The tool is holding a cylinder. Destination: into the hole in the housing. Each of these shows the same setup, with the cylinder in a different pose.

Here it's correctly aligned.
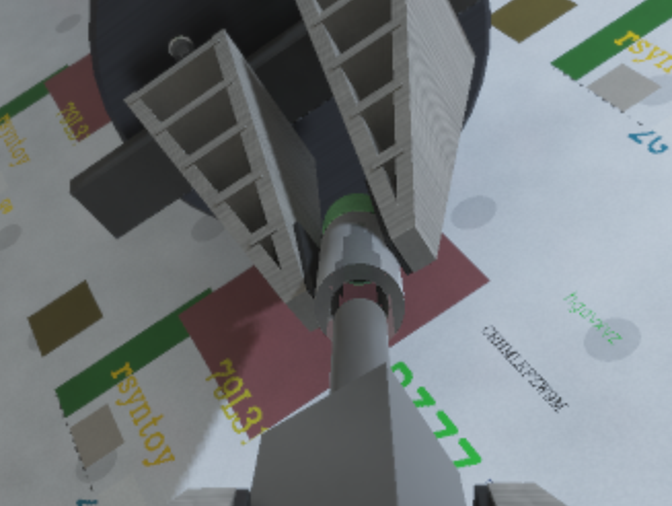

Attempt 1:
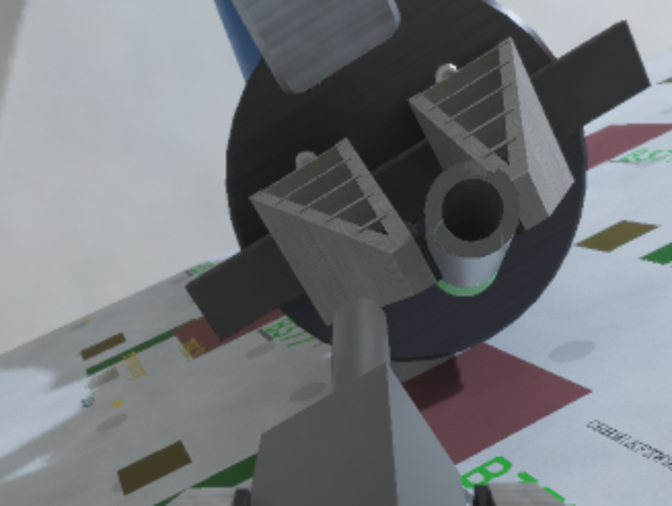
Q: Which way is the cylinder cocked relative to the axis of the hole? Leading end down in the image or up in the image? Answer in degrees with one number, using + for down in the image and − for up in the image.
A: -26
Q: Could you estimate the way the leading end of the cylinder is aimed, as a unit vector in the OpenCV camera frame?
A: [-0.03, -0.51, 0.86]
